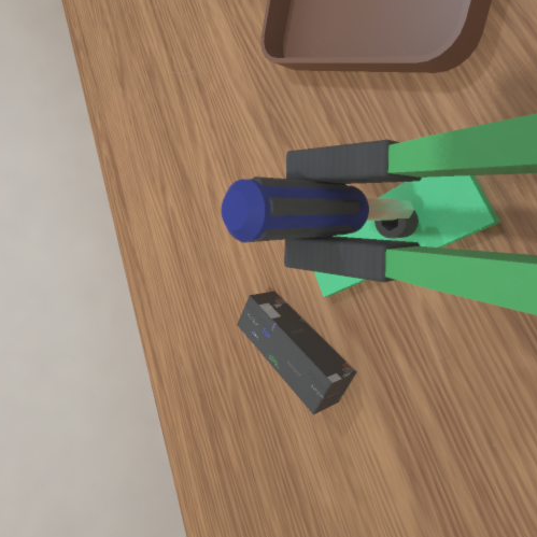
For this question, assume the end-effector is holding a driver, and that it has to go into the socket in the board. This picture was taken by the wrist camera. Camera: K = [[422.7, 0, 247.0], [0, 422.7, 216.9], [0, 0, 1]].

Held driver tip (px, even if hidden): (405, 209)
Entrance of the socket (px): (389, 220)
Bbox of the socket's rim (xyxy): [381, 211, 398, 230]
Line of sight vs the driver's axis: 27°
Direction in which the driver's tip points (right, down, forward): [0.73, -0.02, 0.68]
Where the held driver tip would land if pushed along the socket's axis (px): (411, 209)
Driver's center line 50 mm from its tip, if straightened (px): (328, 206)
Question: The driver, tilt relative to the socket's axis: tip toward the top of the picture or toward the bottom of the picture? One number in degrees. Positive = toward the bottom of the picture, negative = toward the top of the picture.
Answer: -1
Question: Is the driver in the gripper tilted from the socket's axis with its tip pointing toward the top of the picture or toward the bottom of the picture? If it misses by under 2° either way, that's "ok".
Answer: ok
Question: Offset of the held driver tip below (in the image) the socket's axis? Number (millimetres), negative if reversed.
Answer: -4.8
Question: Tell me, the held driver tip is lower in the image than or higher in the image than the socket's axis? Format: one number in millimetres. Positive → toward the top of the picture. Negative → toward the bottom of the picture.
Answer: +4.8
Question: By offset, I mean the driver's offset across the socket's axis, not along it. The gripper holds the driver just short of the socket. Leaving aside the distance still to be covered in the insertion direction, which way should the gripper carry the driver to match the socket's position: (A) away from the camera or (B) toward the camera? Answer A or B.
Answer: A
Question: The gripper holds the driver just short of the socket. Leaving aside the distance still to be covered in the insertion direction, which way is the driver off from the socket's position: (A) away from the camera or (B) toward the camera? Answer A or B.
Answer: B
